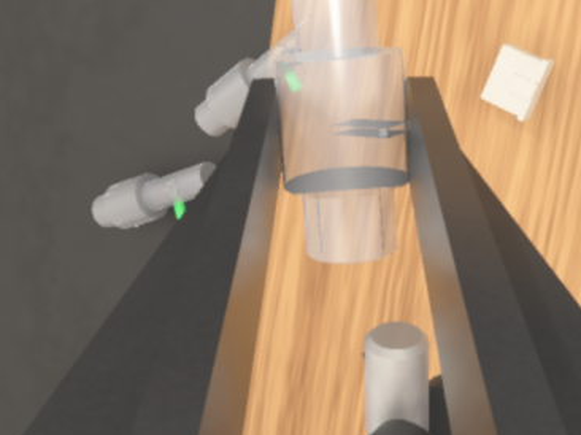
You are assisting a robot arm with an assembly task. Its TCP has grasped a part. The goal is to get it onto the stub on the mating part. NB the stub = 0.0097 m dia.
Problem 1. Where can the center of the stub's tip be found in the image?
(396, 335)

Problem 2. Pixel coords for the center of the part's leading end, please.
(352, 249)

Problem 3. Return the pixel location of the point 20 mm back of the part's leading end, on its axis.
(343, 125)

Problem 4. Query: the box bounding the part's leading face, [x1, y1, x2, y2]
[307, 235, 397, 264]

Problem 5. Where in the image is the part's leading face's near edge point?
(351, 264)

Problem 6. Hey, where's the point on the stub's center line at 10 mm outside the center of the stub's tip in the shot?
(395, 275)

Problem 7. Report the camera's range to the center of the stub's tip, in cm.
13.0 cm

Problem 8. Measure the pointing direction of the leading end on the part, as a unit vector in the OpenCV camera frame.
[0.08, 0.98, 0.17]

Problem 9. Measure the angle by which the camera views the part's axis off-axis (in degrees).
72

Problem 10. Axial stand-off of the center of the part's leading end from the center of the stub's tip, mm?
9 mm

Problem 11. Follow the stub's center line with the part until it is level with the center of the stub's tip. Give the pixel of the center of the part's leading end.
(353, 297)

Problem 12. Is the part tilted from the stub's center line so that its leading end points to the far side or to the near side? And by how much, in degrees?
8 deg to the near side

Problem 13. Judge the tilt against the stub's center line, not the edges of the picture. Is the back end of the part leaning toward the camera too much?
No

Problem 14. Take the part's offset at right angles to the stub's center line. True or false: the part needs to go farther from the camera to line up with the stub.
False

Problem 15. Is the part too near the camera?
No

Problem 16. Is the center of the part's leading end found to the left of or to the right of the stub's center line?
left

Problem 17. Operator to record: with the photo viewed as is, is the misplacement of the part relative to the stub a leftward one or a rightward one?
Leftward
